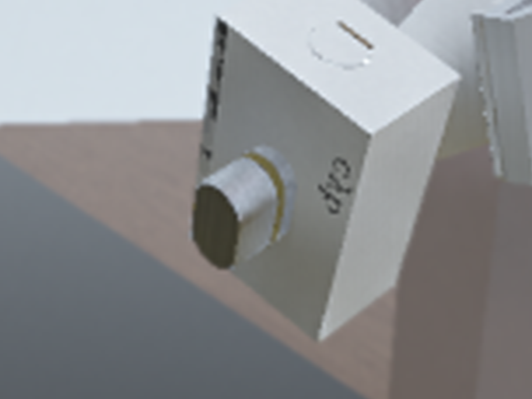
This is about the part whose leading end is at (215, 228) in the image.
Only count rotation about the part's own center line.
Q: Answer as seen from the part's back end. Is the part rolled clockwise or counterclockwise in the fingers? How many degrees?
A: counterclockwise, 30°
